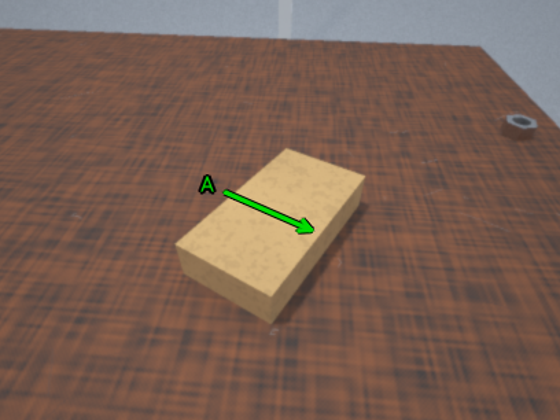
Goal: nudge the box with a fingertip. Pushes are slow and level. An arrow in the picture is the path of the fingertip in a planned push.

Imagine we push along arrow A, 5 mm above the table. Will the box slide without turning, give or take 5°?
No.
